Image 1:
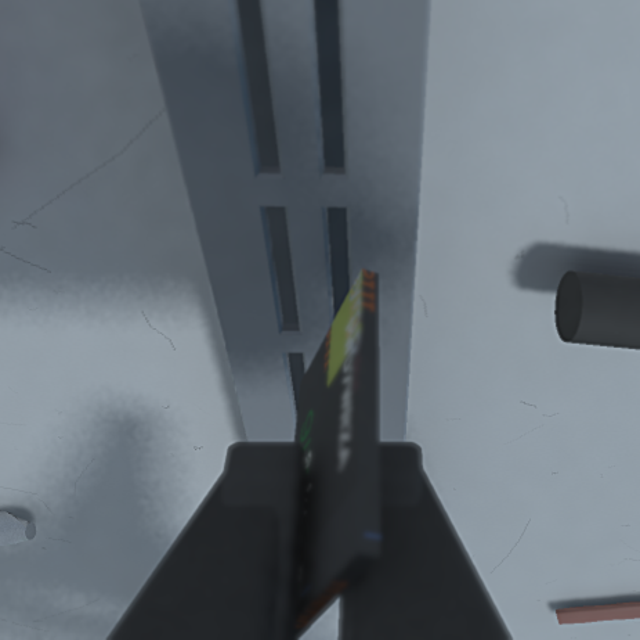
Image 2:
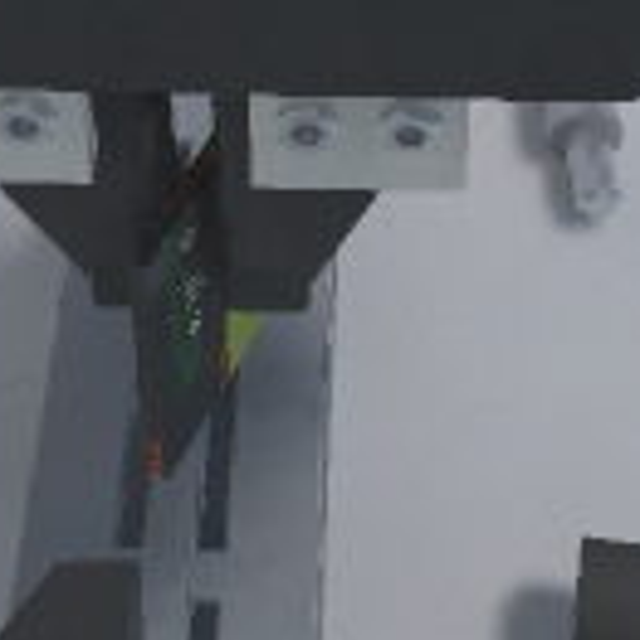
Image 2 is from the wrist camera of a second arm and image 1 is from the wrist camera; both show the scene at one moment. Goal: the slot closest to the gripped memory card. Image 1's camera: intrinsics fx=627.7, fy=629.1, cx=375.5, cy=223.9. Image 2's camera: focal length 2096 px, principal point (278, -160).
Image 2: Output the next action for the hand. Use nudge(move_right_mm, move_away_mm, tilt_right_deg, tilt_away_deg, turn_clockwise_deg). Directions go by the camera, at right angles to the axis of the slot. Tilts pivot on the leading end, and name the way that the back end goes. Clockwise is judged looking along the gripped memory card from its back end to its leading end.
nudge(-0.2, 0.0, -1, 0, -22)
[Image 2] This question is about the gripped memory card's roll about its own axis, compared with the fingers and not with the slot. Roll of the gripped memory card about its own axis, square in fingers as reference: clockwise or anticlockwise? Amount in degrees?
Clockwise, 21.9°
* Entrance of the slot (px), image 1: (339, 277)
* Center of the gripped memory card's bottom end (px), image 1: (336, 331)
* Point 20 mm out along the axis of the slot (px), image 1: (328, 399)
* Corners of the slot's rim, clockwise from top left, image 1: (325, 209), (346, 209), (351, 334), (333, 333)
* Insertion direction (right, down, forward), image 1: [0.02, -0.65, 0.76]
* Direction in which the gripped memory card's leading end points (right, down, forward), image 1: [0.00, -0.65, 0.76]
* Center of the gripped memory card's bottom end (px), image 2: (215, 384)
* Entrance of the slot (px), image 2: (219, 441)
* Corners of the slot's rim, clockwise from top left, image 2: (215, 343), (240, 344), (223, 548), (195, 547)
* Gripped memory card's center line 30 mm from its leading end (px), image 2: (200, 184)
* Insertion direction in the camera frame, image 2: [0.04, 0.77, 0.63]
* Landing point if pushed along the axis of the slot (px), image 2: (221, 441)
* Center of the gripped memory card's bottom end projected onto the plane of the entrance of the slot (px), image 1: (340, 277)
